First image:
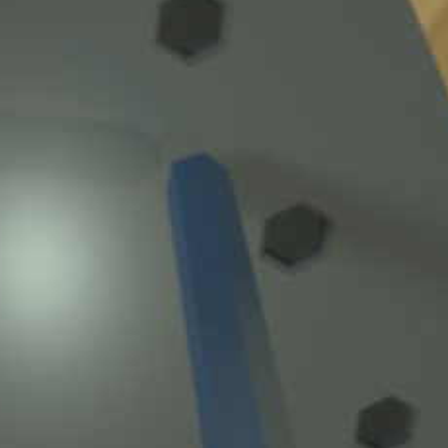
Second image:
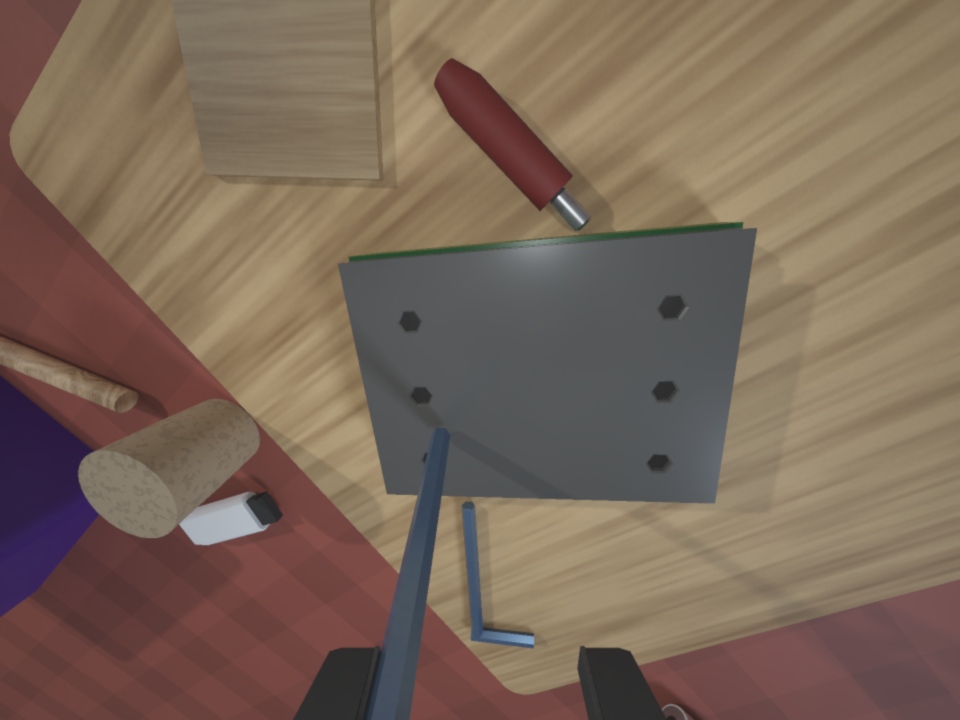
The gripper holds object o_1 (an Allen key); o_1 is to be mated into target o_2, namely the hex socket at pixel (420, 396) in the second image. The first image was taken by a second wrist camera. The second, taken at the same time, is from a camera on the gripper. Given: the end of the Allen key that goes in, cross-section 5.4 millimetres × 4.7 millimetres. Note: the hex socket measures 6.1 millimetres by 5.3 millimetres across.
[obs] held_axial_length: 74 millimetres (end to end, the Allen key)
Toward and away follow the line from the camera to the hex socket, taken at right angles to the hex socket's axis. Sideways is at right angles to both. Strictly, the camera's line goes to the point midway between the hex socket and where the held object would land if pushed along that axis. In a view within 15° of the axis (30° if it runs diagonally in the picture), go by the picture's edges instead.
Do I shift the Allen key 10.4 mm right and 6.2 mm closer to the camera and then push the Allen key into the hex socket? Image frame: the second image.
Not yet. That move goes the wrong way. Swing the Allen key's back end 7° left and 5° farther from the camera, pivoting on its tip. Roll it 5° counterclockwise, as seen from its back end. Move the Allen key 10.4 mm left and 6.2 mm closer to the camera. Then slide it straight in.
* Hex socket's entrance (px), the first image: (296, 238)
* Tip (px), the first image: (197, 178)
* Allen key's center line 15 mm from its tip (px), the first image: (218, 288)
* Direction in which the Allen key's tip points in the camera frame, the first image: [0.00, -0.33, 0.94]
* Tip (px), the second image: (441, 434)
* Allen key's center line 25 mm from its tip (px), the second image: (430, 493)
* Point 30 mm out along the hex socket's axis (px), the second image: (379, 458)
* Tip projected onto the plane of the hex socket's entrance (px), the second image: (443, 429)
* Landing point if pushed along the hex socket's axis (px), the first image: (189, 164)
